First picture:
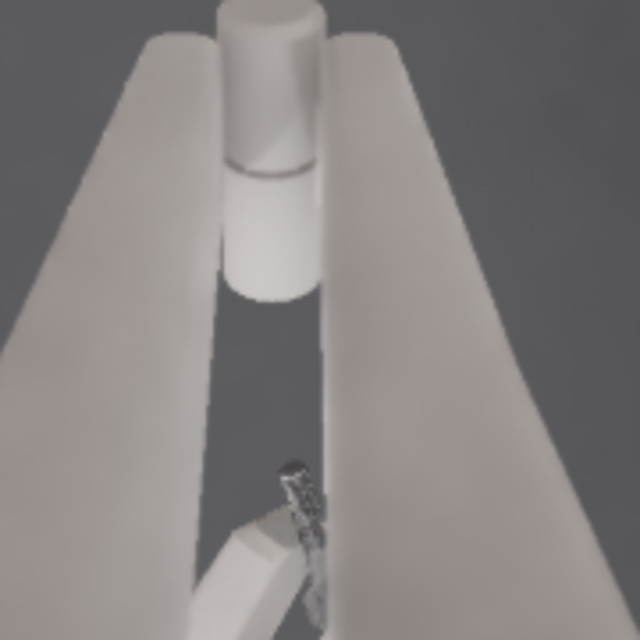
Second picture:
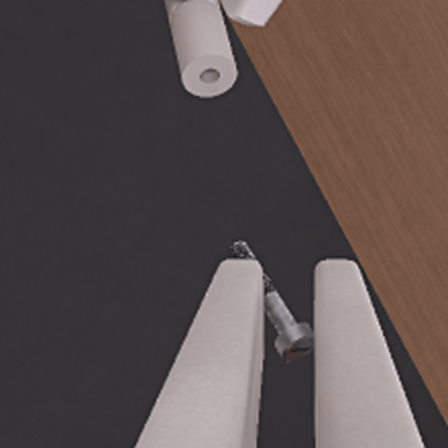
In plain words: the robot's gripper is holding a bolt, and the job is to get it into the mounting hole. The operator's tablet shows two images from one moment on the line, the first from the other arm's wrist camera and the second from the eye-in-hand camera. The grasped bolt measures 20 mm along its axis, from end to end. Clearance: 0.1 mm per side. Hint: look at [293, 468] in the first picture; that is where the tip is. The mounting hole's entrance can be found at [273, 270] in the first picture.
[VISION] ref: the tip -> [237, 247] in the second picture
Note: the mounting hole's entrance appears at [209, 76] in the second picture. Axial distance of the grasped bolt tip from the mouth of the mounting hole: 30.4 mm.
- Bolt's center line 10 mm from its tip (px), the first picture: [314, 543]
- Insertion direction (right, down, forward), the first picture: [0.00, -0.82, -0.57]
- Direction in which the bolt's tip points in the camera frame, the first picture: [-0.23, -0.88, -0.43]
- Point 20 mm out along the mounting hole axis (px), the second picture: [232, 169]
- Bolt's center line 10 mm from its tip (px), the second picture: [268, 297]
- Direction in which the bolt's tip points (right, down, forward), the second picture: [-0.48, -0.76, 0.43]
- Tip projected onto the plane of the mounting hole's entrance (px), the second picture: [203, 101]
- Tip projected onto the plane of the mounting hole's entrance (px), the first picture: [292, 235]
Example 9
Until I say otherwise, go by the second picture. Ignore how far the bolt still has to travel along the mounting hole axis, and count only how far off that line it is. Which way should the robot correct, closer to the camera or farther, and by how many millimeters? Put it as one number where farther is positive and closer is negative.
-5 mm
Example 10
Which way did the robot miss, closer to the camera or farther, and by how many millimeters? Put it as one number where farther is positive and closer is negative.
+5 mm
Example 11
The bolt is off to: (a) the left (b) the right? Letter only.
a
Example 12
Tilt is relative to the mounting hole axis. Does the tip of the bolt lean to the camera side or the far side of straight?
It leans to the camera side, by 1.9°.
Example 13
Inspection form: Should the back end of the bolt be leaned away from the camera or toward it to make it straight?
The back end should be leaned 1.9° toward the camera.
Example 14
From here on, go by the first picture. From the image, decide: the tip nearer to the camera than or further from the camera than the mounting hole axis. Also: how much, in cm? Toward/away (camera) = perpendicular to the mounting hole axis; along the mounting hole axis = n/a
Further, 0.5 cm
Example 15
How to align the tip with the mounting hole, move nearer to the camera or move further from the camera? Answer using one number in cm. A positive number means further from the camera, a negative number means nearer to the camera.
-0.5
